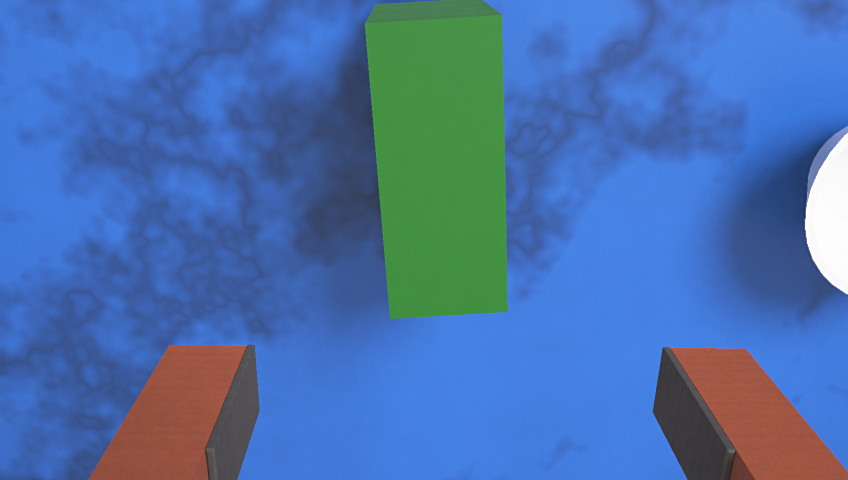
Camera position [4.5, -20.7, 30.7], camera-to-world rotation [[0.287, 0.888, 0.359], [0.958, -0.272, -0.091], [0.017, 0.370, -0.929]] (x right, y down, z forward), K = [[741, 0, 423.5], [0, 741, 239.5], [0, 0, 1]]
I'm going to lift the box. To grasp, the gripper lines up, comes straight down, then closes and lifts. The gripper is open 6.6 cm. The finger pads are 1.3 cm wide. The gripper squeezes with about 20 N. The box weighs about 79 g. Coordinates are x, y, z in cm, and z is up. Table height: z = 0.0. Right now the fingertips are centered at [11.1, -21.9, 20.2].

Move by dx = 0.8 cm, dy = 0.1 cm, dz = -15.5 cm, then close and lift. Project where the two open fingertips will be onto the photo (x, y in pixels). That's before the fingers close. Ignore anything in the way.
[349, 163] and [530, 165]

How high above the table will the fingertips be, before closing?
4.7 cm

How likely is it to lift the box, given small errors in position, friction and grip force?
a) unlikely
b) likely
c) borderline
b
